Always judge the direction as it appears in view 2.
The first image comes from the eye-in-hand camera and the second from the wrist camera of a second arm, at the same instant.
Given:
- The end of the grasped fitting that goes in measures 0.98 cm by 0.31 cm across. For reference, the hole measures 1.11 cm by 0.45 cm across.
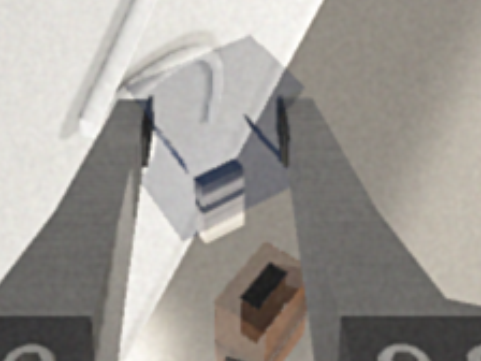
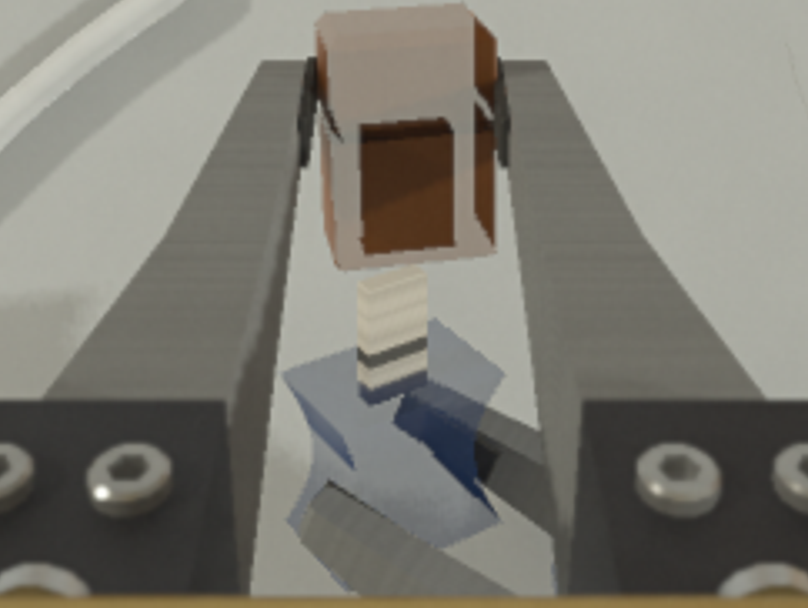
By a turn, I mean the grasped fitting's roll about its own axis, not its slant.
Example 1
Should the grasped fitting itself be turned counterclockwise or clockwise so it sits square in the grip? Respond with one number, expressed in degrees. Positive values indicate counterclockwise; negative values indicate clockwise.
31
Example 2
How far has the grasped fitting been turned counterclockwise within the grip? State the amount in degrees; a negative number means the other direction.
-31
